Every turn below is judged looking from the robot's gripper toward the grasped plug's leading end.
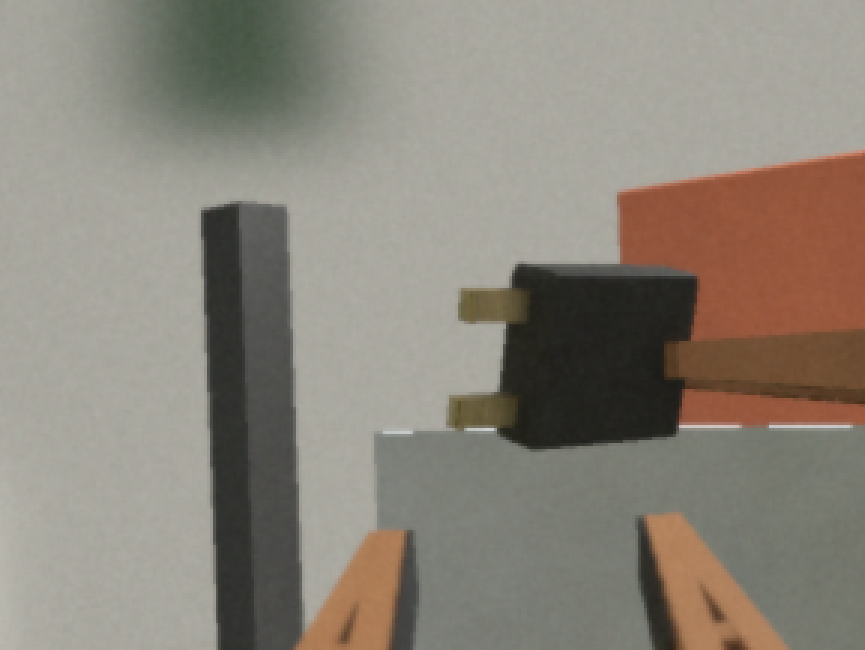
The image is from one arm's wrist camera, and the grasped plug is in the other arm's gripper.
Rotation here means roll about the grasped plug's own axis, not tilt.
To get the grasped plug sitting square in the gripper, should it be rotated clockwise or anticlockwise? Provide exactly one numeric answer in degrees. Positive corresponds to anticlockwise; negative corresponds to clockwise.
-15

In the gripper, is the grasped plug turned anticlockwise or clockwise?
anticlockwise
